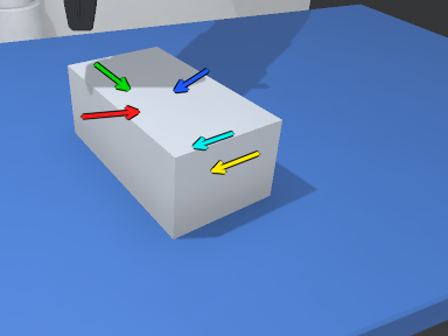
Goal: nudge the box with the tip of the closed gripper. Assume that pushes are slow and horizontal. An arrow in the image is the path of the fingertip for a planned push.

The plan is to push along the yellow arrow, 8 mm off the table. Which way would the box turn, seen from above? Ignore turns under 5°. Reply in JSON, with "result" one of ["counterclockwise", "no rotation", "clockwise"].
{"result": "clockwise"}
